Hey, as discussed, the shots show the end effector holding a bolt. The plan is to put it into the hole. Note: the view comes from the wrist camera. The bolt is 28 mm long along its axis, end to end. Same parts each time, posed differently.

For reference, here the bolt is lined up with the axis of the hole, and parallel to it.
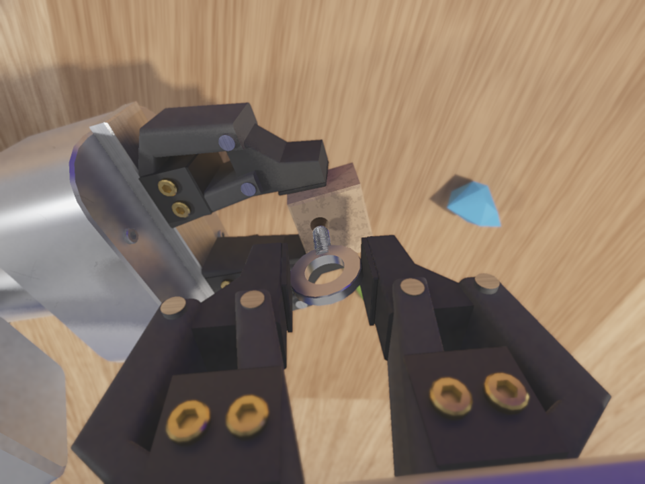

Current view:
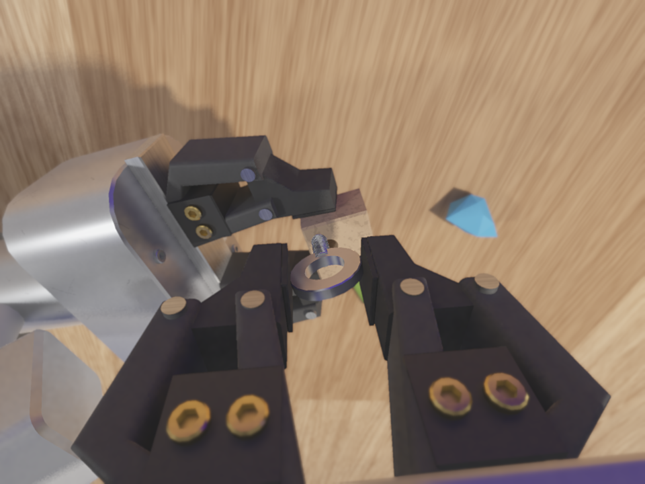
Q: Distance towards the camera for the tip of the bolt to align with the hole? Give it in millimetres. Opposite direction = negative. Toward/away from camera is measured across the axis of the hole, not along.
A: -9.8
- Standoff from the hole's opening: 9.4 mm

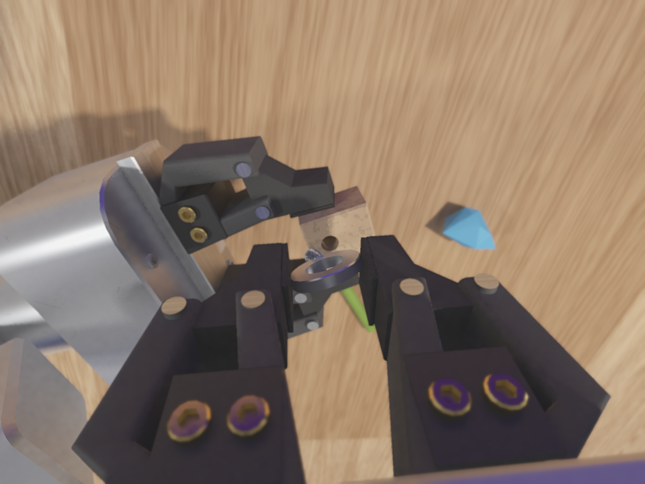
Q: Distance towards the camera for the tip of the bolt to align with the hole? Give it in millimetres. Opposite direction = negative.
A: -2.0
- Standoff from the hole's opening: 8.4 mm

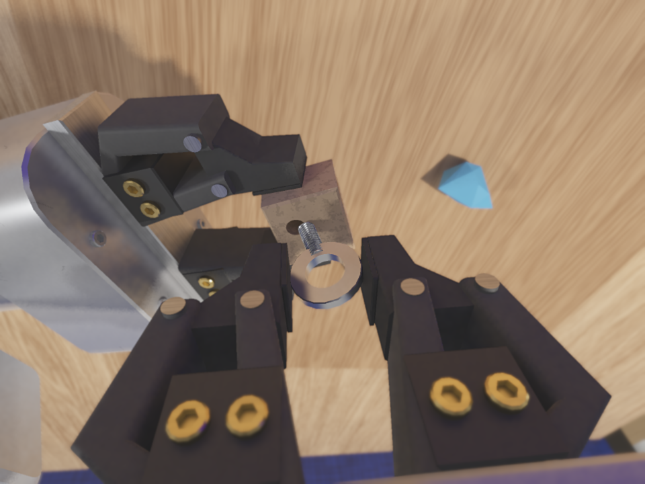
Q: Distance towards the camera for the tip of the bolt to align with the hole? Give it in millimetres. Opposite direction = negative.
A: -0.2
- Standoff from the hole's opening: 0.7 mm

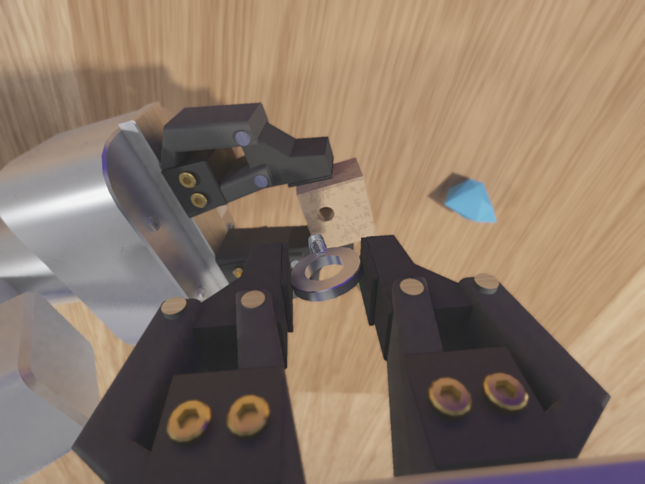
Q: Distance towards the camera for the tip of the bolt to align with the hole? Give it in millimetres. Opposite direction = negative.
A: -0.5
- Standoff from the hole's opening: 14.9 mm

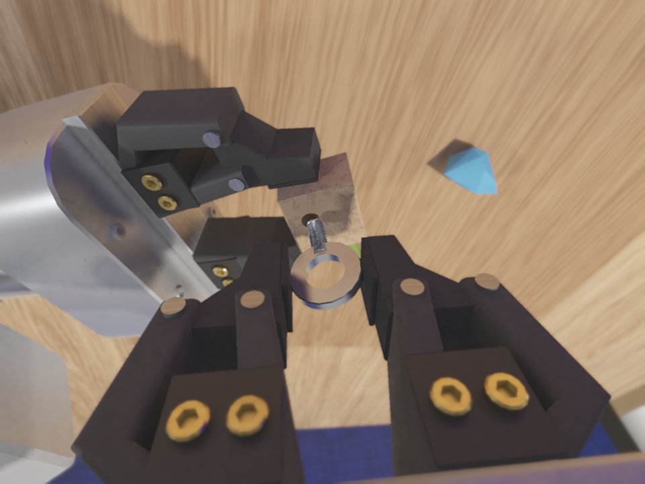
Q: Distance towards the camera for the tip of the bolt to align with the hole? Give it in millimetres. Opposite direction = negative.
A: -1.2
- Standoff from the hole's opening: 3.1 mm

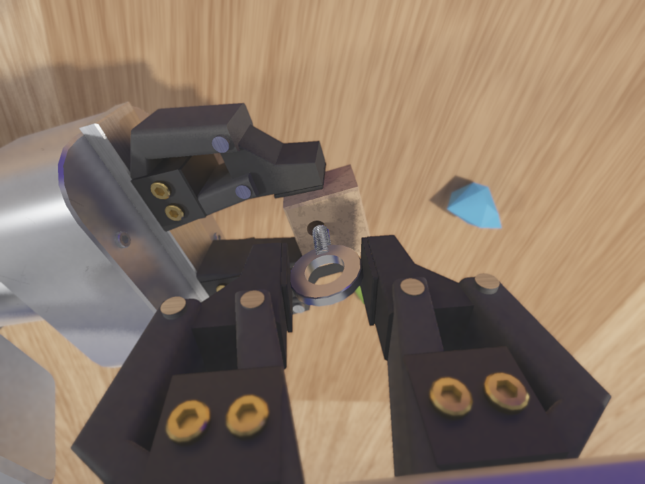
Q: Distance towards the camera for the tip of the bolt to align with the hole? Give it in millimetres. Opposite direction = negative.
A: 0.4
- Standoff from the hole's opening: 1.1 mm

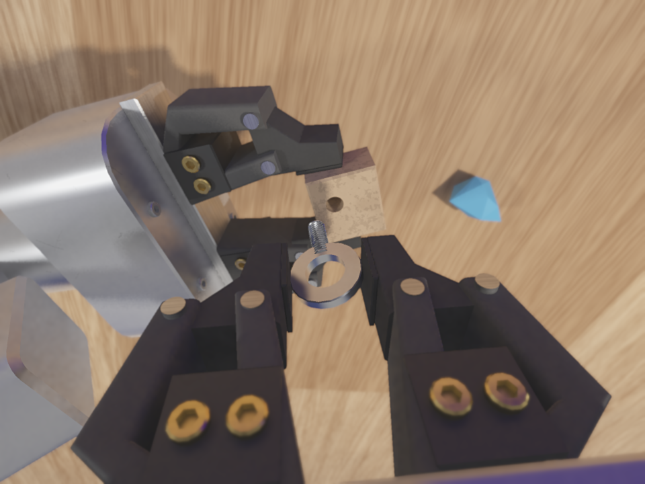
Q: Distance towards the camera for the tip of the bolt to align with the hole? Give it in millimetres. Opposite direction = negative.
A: -0.9
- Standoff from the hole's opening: 12.1 mm
